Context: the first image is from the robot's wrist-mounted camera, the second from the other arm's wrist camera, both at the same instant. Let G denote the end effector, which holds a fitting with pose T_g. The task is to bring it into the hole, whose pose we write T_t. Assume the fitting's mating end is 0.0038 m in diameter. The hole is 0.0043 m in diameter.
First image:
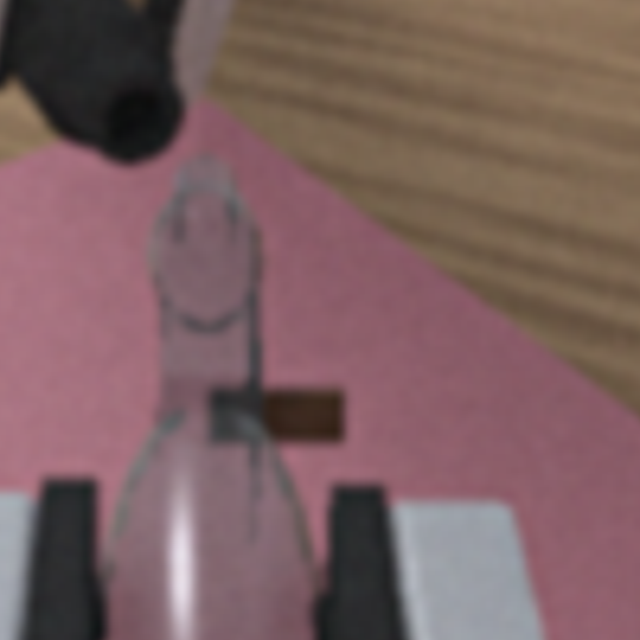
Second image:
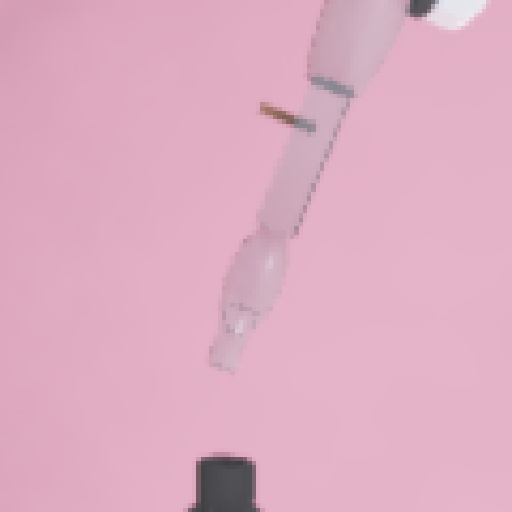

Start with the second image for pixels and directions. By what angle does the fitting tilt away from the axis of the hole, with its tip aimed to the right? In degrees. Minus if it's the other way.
-19
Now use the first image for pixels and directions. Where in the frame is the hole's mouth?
[136, 118]
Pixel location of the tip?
[205, 181]
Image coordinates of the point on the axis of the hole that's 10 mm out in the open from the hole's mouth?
[182, 174]
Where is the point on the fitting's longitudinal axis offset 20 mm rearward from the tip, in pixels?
[206, 320]
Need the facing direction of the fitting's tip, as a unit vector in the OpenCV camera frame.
[0.00, -0.44, 0.90]
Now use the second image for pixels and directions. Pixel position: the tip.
[220, 367]
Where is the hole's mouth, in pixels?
[226, 459]
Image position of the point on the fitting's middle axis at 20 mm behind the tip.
[280, 213]
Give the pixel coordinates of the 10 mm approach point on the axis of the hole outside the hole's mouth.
[229, 378]
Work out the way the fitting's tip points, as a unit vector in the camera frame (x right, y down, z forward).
[-0.37, 0.93, 0.04]
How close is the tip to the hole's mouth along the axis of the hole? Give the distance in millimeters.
11.3 mm
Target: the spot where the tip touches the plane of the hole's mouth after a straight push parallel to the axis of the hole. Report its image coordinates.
[217, 459]
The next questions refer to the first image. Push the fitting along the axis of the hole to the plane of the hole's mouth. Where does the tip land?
[152, 117]
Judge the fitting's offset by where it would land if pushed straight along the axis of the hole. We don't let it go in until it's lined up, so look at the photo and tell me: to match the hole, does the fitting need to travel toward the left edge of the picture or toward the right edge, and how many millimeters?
Toward the left edge, 1.1 mm
